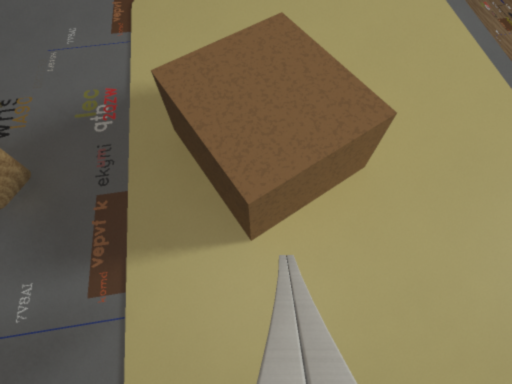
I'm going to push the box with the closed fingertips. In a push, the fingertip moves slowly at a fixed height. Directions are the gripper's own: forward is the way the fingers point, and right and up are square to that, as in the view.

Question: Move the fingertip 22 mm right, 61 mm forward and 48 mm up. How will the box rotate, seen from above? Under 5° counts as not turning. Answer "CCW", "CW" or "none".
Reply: CCW

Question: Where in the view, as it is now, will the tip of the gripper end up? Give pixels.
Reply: (323, 98)

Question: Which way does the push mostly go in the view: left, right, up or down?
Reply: up

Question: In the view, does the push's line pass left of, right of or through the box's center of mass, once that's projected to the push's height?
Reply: Right of it

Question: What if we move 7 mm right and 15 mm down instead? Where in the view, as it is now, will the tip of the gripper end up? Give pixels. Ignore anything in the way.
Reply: (303, 291)

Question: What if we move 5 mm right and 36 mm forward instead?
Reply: (288, 211)

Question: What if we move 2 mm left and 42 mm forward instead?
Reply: (275, 206)

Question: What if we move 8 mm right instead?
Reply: (308, 261)

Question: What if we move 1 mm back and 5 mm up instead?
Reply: (286, 251)

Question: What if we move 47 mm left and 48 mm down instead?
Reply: (172, 352)

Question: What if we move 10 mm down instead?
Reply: (284, 283)
